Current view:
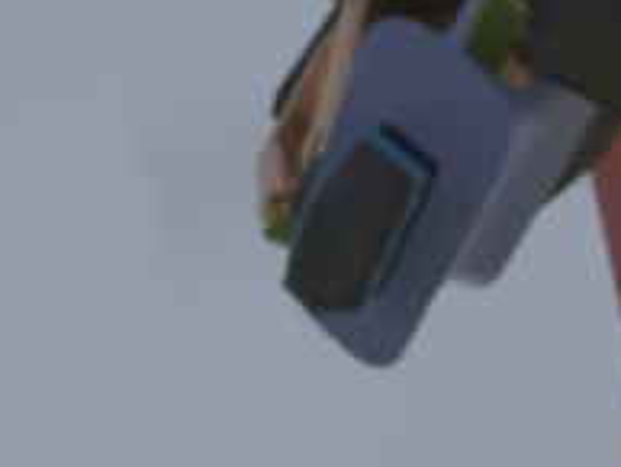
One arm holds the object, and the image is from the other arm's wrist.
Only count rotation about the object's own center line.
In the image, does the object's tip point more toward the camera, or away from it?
toward
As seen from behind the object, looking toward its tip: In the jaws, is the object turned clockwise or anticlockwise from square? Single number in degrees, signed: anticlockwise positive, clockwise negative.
-14
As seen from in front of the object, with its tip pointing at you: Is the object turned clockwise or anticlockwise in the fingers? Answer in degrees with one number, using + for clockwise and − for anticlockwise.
-14
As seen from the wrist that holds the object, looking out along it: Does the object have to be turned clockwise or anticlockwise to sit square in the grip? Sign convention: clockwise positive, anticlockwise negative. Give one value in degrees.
-14
